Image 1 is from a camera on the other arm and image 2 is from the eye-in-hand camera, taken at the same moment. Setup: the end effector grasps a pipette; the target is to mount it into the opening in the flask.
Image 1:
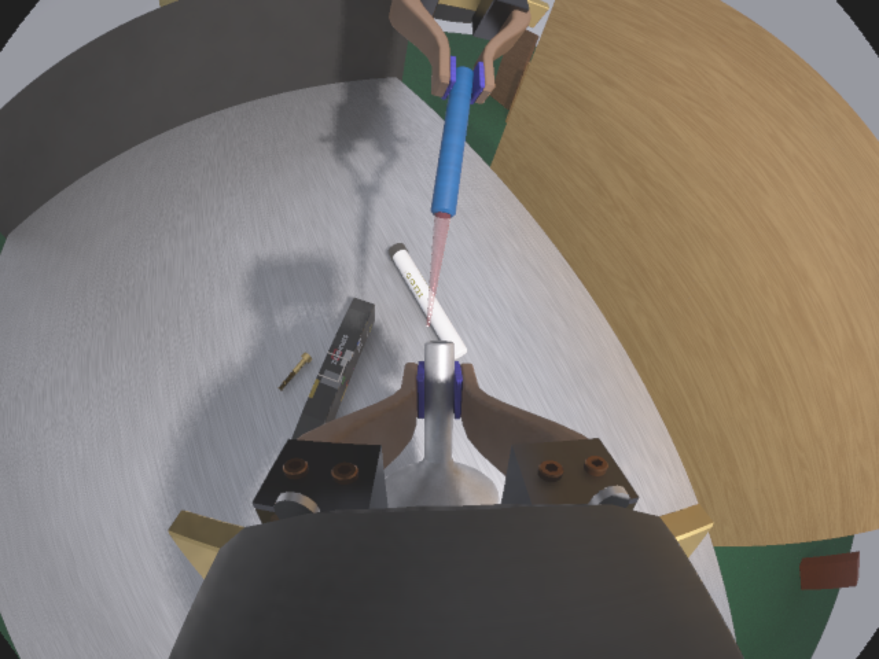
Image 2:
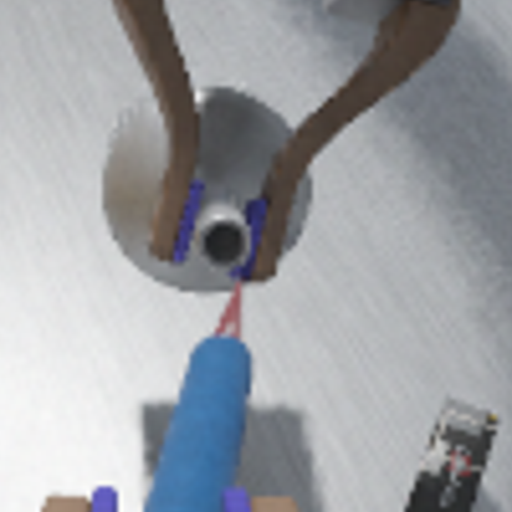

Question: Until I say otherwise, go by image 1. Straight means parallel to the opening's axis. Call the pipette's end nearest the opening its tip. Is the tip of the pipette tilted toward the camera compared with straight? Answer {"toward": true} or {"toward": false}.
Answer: {"toward": true}

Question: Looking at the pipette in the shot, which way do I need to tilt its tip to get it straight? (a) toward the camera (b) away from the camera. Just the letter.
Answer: b

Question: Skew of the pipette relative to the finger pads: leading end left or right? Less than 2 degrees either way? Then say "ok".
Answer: Left

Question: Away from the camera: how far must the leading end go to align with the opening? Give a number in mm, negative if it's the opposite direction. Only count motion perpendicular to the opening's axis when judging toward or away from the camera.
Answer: -5.1

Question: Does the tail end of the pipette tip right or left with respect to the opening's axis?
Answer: Right

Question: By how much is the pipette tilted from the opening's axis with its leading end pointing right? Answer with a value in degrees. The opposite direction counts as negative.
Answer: -7

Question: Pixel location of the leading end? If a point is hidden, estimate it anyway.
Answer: (427, 326)

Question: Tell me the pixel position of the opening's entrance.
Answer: (439, 342)

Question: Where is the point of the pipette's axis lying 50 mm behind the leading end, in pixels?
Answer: (447, 181)

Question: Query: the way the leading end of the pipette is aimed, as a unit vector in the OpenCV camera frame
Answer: [-0.13, 0.99, 0.04]

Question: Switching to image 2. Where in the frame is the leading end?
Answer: (239, 285)

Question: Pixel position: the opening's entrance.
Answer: (223, 243)

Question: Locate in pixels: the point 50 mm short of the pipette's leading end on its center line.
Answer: (214, 398)

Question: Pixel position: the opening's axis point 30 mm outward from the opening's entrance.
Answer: (237, 287)

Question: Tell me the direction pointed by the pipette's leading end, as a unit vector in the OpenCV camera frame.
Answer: [0.13, -0.36, 0.92]

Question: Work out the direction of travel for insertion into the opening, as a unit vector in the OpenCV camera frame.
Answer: [0.00, -0.33, 0.95]

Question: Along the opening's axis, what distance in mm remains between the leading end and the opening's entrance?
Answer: 4.2 mm

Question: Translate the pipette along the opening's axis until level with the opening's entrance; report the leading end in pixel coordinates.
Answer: (237, 279)

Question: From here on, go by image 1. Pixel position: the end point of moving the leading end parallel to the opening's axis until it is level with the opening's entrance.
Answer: (427, 340)

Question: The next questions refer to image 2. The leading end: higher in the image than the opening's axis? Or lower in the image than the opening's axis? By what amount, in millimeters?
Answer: Lower, 5.9 mm

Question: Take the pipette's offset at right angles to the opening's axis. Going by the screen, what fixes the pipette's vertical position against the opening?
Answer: Bring it higher

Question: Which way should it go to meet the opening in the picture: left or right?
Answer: Left
